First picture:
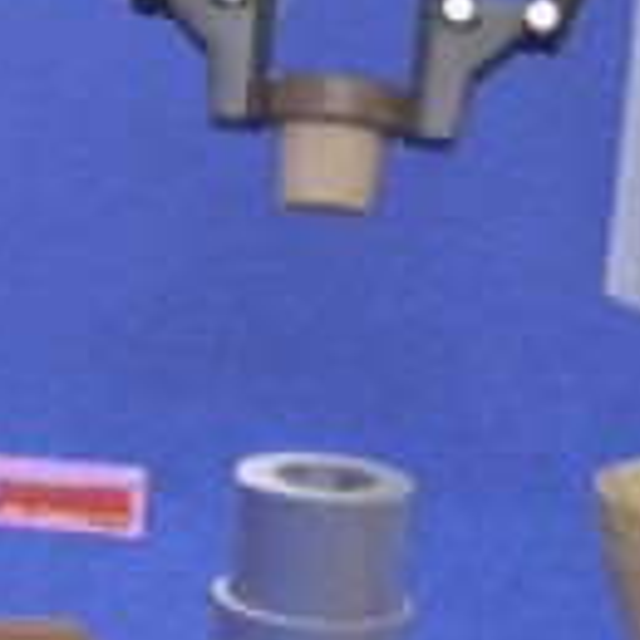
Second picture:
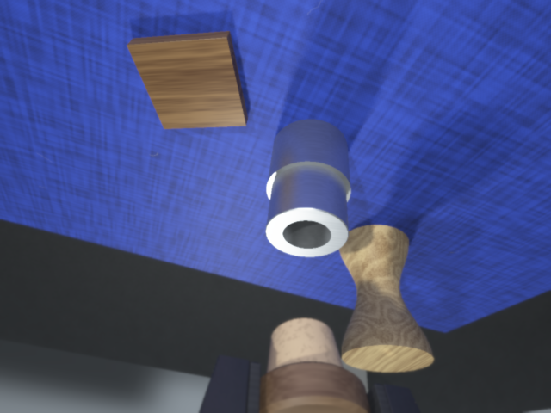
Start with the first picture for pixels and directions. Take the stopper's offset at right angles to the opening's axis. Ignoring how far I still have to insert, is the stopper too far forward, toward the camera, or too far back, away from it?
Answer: It's too far back.
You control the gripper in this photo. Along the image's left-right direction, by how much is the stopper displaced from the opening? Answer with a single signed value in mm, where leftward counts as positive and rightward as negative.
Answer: +5.3 mm
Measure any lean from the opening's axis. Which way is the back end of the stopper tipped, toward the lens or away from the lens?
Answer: Away from the lens
